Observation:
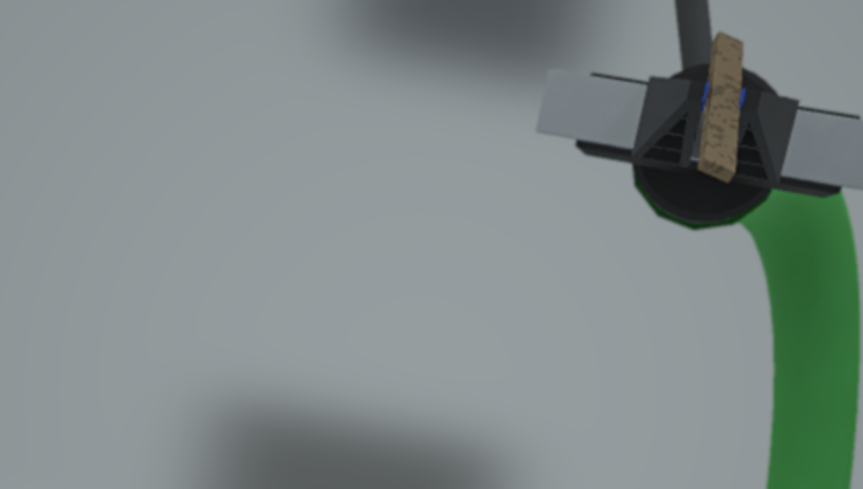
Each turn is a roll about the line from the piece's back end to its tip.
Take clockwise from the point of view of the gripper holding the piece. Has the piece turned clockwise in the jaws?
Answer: No
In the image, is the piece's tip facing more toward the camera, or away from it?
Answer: Toward
